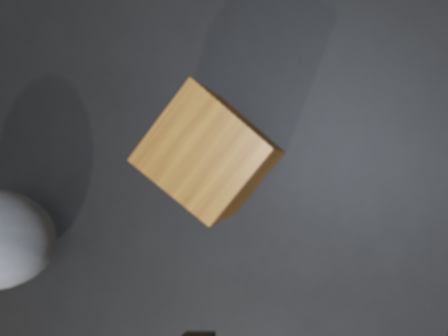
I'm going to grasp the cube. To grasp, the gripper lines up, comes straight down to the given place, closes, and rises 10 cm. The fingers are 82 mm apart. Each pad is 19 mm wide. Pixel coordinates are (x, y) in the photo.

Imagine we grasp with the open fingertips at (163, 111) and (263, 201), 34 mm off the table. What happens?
It's held firmly, and lifts cleanly.
